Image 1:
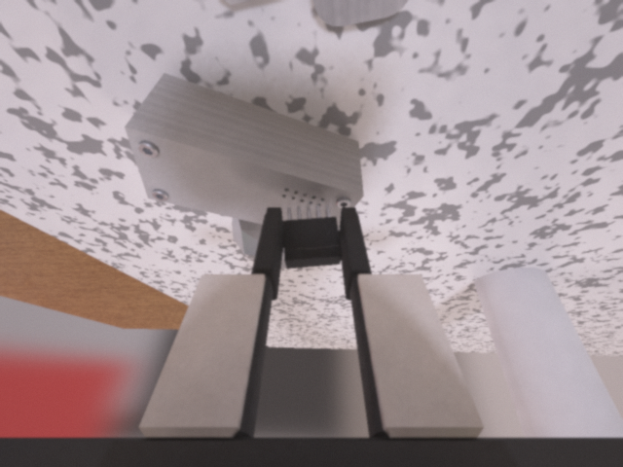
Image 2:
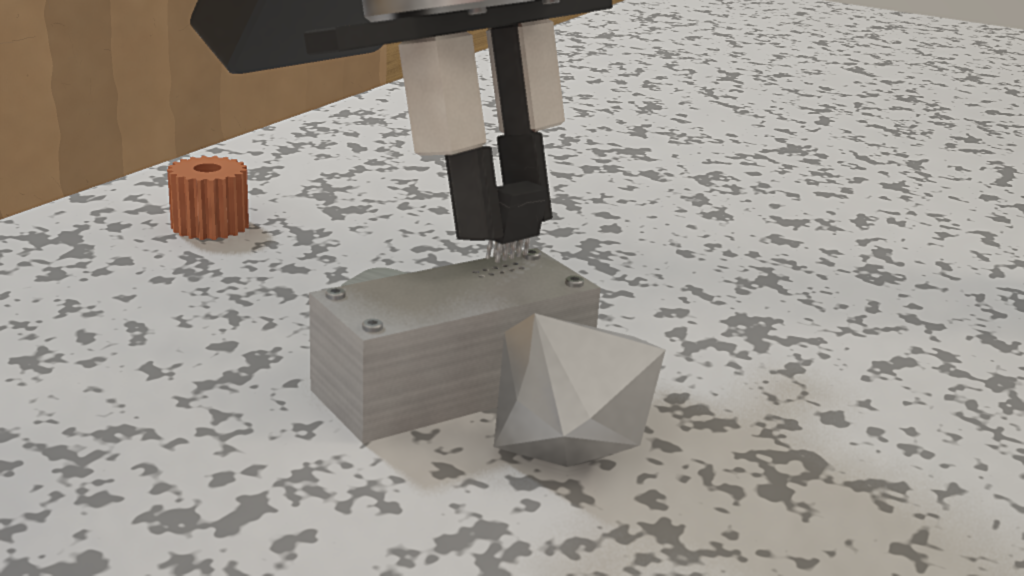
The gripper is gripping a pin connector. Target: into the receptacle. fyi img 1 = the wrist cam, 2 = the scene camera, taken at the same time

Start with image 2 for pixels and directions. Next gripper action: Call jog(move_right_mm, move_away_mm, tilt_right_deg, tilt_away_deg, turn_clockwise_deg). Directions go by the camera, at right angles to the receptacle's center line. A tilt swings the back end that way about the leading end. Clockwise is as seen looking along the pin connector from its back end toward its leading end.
jog(-2.2, -0.8, -7, -4, 20)

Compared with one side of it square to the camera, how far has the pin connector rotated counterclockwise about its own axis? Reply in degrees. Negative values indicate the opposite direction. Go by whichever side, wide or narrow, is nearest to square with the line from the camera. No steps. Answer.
-34

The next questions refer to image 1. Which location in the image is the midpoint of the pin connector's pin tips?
x=308, y=209

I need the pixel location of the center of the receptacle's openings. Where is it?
x=303, y=198

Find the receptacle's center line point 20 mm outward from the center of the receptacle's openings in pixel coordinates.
x=300, y=244

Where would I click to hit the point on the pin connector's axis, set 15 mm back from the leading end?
x=311, y=245

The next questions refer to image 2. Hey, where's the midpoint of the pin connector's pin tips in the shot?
x=506, y=256

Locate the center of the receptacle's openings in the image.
x=498, y=269

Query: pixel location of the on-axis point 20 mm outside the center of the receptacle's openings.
x=501, y=206

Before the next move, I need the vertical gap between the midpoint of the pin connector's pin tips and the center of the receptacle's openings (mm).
4

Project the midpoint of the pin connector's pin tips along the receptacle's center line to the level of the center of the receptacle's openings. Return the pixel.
x=505, y=269

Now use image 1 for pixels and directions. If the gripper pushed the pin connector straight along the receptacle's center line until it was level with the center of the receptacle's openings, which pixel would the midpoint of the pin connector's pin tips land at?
x=308, y=200
